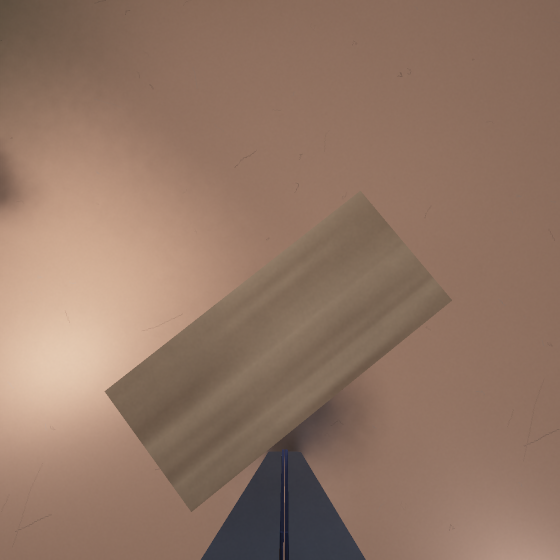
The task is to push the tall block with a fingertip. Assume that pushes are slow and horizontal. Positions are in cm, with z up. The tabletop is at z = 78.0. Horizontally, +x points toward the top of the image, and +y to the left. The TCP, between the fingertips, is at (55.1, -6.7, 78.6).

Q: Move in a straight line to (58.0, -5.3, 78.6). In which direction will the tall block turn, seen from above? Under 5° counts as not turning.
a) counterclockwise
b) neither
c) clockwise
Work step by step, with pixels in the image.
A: The push goes from (284, 460) to (244, 377).
In the image, it goes mostly up.
The center of mass is at (281, 334). Projected to the push's height, it's at (282, 329).
The push's line passes left of the center of mass.
Pushing up, left of the center of mass, turns it clockwise.
Answer: c

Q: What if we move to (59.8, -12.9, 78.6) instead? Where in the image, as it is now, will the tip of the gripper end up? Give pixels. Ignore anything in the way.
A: (453, 328)

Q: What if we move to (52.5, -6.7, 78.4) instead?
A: (284, 535)
